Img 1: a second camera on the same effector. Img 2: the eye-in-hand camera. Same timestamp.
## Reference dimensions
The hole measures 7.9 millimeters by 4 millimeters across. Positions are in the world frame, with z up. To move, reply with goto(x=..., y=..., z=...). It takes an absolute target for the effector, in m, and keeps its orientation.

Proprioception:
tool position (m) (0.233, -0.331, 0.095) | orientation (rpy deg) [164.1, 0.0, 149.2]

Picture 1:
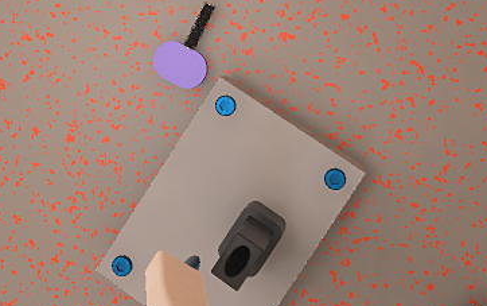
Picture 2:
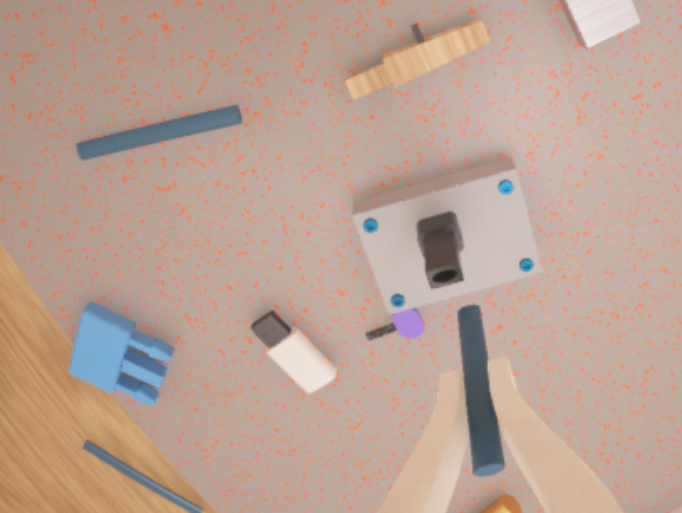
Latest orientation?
[164.1, 0.0, 149.2]
